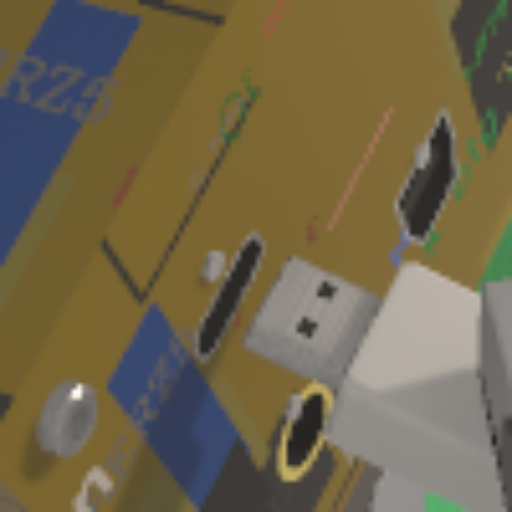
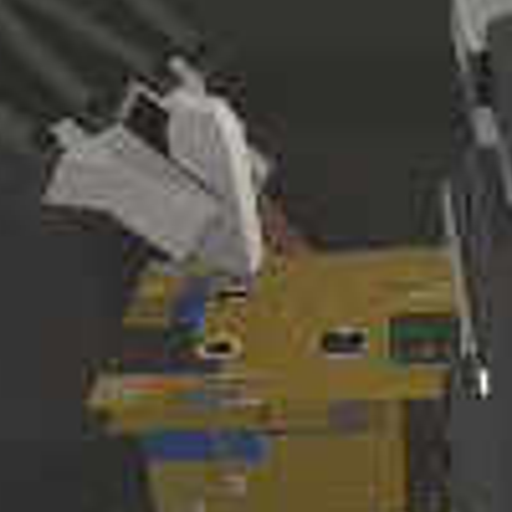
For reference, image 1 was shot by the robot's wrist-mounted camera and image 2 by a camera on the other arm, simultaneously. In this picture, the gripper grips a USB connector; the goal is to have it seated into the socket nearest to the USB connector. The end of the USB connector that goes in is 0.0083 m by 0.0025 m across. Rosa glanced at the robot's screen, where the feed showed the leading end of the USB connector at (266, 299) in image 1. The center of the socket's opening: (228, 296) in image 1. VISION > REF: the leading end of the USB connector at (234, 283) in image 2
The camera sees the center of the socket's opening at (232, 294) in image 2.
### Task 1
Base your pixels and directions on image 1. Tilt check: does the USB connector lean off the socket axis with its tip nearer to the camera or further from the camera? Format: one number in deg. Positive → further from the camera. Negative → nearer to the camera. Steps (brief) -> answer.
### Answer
If it were straight, the USB connector would be seen about 66° from end-on
It's seen about 85° from end-on
Its back end leans 85 - 66 = 19° further from the camera, so its tip points nearer to the camera
=> -19

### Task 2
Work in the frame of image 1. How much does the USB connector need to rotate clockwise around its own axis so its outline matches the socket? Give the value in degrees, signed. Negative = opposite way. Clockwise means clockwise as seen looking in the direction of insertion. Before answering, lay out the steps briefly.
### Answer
Across its tip, its midline runs from (242, 340) to (288, 259)
Matched to the socket, that would run from (238, 352) to (292, 247)
So it's rolled about 23° clockwise
=> -23

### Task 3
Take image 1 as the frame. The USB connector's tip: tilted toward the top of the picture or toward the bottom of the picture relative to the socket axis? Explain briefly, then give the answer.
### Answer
Tip at (266, 299)
10 mm back along its center line: (404, 366)
If it were straight, that would be at (402, 346)
The difference has a component of 18.6 px toward the bottom of the picture
At about 15.64 px/mm, that's 18.6 / 15.64 = 1.2 mm
Its back end leans asin(1.2 / 10) = 7° that way, so its tip points toward the top of the picture
=> Up

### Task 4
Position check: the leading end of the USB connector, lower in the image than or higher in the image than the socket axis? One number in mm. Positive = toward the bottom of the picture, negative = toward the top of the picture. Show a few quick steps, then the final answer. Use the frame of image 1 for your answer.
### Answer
Tip at (266, 299), socket at (228, 296)
Gap along the axis ≈ 2.5 mm
Pushed straight in, it lands at (233, 288)
Its miss has a component of 9.3 px toward the top of the picture
Scale that way ≈ 15.23 px/mm
Offset = 9.3 / 15.23 = 0.6 mm
=> -0.6
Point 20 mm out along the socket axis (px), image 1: (505, 393)
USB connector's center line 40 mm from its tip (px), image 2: (203, 127)
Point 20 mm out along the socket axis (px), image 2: (221, 202)
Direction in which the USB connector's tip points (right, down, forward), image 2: [0.15, 0.76, 0.63]
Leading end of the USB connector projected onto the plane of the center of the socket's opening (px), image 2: (235, 294)
